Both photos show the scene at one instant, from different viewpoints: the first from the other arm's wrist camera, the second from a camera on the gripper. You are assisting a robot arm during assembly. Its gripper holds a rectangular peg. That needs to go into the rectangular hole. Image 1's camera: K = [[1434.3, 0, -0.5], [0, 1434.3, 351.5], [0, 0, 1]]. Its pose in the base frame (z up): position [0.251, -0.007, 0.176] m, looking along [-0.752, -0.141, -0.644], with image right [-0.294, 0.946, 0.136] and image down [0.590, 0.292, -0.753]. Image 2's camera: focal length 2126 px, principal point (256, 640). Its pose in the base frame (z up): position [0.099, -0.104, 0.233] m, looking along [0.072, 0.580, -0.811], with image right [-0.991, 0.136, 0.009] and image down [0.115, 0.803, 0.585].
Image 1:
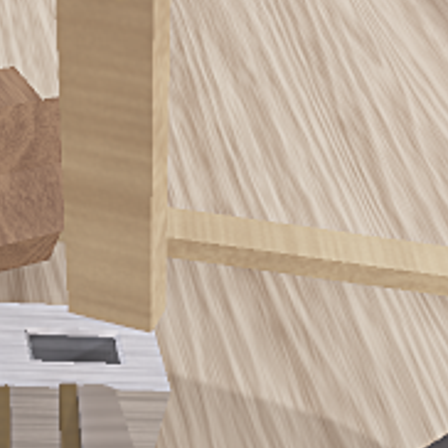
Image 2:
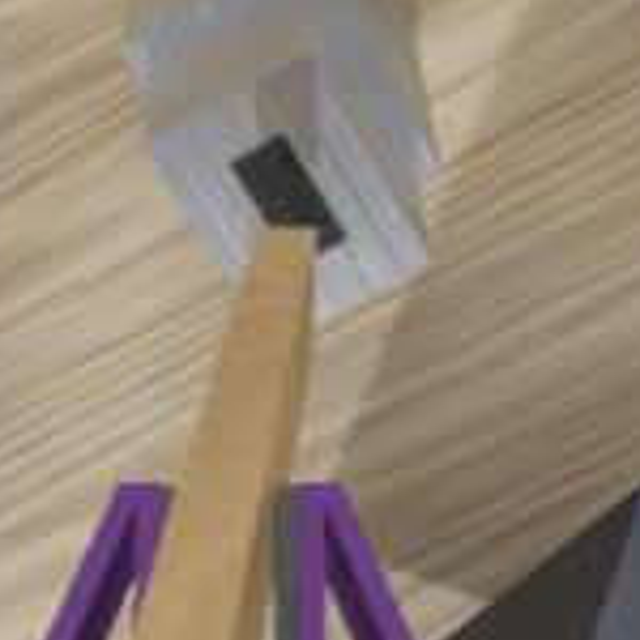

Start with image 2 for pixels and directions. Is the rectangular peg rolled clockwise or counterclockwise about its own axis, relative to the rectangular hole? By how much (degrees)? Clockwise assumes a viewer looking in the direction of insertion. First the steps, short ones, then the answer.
Across its tip, its midline runs from (256, 290) to (315, 292)
Matched to the rectangular hole, that would run from (260, 305) to (311, 277)
So it's rolled about 31° clockwise
=> Clockwise, 31 deg
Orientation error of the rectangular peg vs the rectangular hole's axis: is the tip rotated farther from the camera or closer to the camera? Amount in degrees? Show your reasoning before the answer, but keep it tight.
Tip at (285, 291)
50 mm back along its center line: (235, 503)
If it were straight, that would be at (300, 620)
The difference has a component of 111.7 px closer to the camera
At about 12.31 px/mm, that's 111.7 / 12.31 = 9.1 mm
Its rear end leans asin(9.1 / 50) = 10° that way, so its tip points farther from the camera
=> Farther, 10 deg
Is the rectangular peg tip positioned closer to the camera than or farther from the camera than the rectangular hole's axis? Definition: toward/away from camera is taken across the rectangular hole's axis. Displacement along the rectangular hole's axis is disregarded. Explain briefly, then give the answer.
Image 2: tip at (285, 291), rectangular hole at (289, 205)
Image 1: tip at (116, 310), rectangular hole at (75, 345)
Let g be the gap along the axis, d the offset away from image 2's camera, and s the offset to the right in image 2
s ≈ -0.7 mm
In image 2 it looks 7.4 mm out along the axis: 0.41 g + 0.91 d = 7.4
In image 1 it looks 5.5 mm out along the axis: 0.77 g - 0.13 d + 0.62 s = 5.5
Solving: g = 8.4 mm, d = 4.3 mm
=> Farther
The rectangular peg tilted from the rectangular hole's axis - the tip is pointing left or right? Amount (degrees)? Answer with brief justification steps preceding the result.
Tip at (285, 291)
50 mm back along its center line: (235, 503)
If it were straight, that would be at (300, 620)
The difference has a component of 58.3 px left
At about 14.79 px/mm, that's 58.3 / 14.79 = 3.9 mm
Its rear end leans asin(3.9 / 50) = 4° that way, so its tip points right
=> Right, 4 deg
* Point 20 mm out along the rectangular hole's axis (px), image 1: (103, 222)
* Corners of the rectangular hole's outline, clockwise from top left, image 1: (29, 330), (115, 333), (121, 361), (34, 357)
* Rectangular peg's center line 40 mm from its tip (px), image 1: (113, 27)
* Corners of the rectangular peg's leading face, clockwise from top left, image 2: (258, 227), (316, 229), (313, 354), (255, 352)
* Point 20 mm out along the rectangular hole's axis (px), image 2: (294, 307)
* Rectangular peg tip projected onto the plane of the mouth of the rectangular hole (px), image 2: (284, 250)
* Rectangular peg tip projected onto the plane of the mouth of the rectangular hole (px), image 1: (104, 359)
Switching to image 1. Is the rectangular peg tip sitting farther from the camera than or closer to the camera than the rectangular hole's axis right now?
Closer
